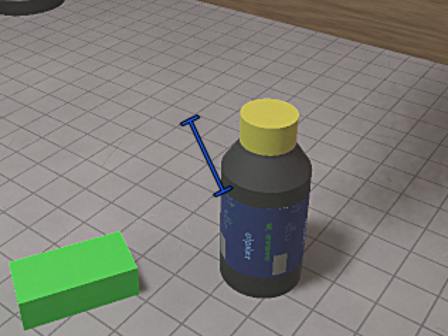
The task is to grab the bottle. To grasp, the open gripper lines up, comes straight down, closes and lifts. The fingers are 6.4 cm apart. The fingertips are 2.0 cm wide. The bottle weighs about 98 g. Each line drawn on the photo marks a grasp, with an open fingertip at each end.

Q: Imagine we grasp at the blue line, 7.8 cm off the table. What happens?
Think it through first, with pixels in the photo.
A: Open fingertips: (190, 120) and (223, 191)
Way in: clear.
Between the pads: nothing. They close 0.3 cm to the side of it.
Answer: The fingers miss it, and close on air.
